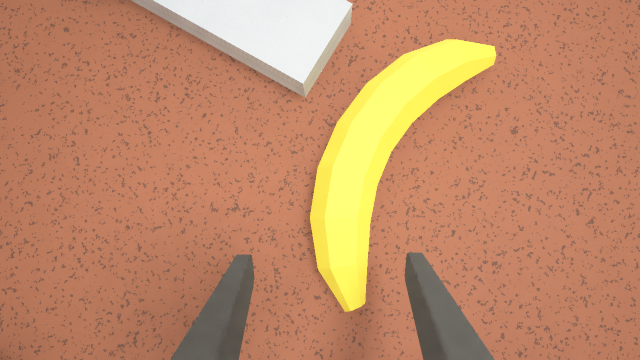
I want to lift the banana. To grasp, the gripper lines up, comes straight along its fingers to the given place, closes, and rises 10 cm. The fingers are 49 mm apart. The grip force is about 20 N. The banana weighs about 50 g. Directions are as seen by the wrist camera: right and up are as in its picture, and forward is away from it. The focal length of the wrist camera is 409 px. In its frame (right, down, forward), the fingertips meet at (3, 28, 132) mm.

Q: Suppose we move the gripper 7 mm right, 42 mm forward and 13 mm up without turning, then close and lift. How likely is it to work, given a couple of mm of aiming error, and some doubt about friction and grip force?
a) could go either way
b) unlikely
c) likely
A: a
